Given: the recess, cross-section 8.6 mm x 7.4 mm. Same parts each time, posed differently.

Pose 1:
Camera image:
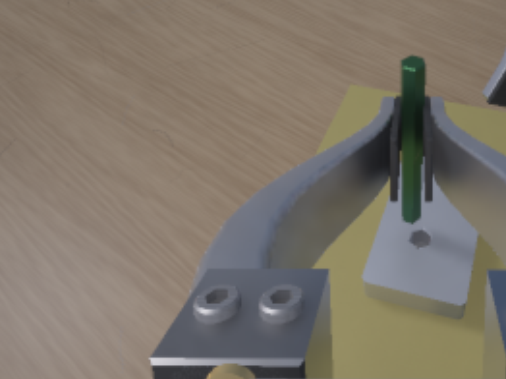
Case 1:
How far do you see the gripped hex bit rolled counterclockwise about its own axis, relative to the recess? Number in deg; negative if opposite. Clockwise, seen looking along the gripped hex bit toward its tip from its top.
23
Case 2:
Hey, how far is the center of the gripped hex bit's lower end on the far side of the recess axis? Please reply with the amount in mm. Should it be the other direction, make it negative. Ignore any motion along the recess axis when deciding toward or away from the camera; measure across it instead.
3.5
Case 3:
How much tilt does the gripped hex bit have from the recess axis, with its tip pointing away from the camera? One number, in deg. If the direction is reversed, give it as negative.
-2
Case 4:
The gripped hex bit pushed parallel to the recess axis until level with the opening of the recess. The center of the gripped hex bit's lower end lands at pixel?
(410,229)
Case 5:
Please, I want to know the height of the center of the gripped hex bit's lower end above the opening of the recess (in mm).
9.9 mm

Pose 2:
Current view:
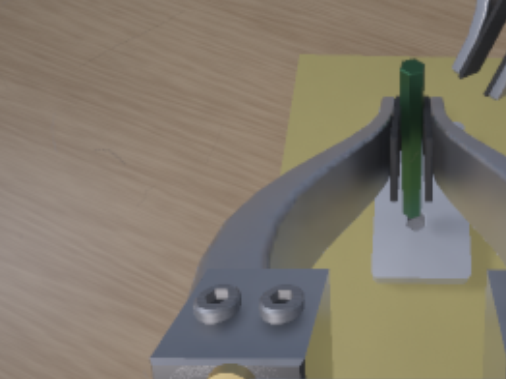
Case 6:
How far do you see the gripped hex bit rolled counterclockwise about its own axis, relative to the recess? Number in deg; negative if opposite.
-10
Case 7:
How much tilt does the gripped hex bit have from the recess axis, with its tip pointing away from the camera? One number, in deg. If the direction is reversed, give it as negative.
-15
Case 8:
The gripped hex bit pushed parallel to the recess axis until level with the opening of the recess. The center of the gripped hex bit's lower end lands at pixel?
(411,220)
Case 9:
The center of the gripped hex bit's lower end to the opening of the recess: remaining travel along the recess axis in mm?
Hard to tell from this far: probably 5 to 28 mm. A closer look would help.

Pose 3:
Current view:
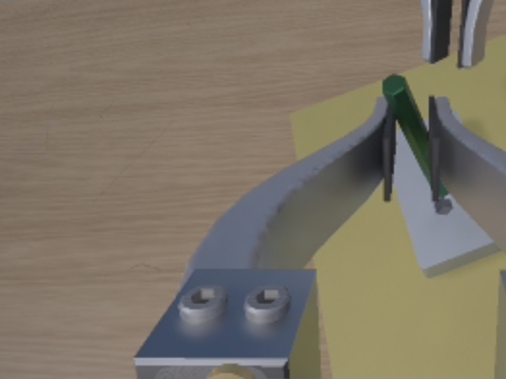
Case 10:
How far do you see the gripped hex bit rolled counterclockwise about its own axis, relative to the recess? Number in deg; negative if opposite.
-17
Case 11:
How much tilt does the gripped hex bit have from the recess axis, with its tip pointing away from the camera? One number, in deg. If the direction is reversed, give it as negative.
3
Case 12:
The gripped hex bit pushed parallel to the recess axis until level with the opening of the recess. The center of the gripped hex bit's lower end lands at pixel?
(447,204)
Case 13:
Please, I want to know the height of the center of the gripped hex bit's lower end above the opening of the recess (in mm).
13.6 mm

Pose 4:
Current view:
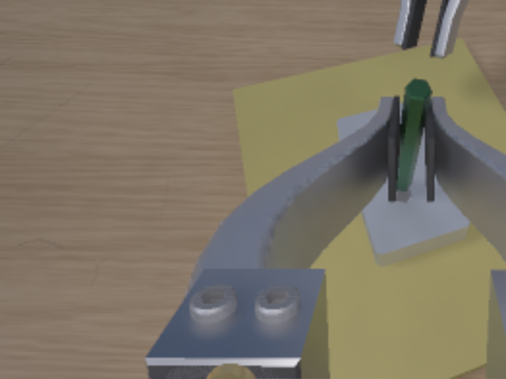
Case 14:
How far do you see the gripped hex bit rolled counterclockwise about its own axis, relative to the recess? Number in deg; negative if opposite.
4
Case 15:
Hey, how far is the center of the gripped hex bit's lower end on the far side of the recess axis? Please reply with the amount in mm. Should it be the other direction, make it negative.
1.6
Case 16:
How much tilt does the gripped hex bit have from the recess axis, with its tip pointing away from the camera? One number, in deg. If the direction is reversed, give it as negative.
10
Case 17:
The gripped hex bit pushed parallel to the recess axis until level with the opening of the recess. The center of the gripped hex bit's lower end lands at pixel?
(401,189)
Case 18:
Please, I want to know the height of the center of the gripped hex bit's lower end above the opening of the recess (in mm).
4.9 mm

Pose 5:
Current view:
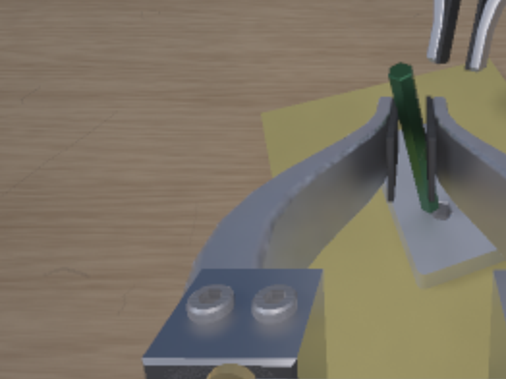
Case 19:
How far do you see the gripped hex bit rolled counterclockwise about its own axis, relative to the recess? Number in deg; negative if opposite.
-20
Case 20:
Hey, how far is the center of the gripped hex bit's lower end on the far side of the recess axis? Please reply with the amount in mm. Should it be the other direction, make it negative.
0.6
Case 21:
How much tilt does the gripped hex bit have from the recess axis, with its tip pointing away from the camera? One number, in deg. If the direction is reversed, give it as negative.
3
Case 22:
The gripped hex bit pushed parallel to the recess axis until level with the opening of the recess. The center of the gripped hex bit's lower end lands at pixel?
(430,208)
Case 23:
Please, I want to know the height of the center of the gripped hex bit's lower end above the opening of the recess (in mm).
2.3 mm

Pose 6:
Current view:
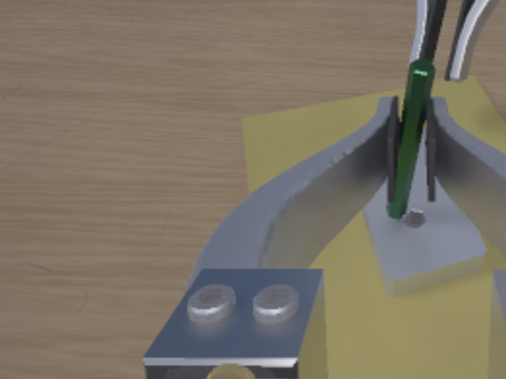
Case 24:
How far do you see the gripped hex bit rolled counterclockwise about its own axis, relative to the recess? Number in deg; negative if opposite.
0
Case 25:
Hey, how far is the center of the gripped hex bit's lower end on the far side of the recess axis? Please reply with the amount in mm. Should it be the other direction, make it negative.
0.5
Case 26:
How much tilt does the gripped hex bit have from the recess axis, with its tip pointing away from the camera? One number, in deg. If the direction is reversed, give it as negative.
3
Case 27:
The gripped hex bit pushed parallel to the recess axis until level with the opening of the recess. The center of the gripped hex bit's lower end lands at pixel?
(395,216)
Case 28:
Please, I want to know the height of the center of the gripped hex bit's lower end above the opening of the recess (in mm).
3.3 mm

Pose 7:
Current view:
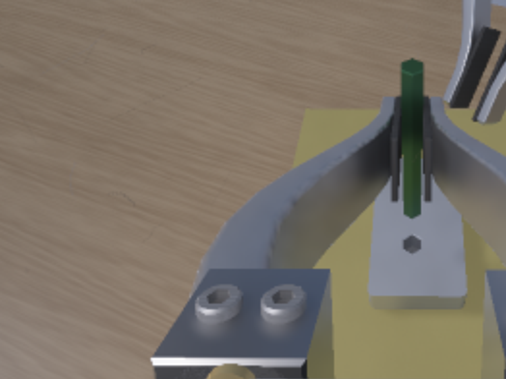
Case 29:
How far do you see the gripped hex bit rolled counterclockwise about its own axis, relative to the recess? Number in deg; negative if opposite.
0
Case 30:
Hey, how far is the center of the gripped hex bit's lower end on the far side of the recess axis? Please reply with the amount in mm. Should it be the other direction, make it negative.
0.0
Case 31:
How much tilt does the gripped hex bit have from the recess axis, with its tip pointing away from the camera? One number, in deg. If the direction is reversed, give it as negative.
0
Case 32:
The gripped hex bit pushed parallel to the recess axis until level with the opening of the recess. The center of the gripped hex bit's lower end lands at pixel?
(412,243)
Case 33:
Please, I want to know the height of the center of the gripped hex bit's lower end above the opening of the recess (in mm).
25.0 mm

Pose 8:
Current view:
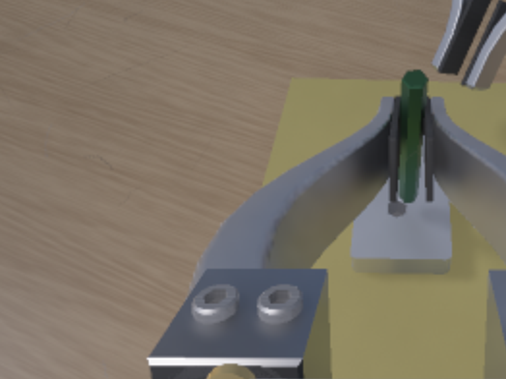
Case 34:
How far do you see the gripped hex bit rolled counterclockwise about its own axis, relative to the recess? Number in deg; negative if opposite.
-24
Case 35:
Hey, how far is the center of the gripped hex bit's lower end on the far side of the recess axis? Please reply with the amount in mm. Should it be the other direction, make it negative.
-0.1
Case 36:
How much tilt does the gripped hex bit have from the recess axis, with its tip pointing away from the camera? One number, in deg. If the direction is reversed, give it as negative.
9
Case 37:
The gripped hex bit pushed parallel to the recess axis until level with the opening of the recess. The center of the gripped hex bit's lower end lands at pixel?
(407,208)
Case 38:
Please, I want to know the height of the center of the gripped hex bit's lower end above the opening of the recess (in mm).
9.4 mm
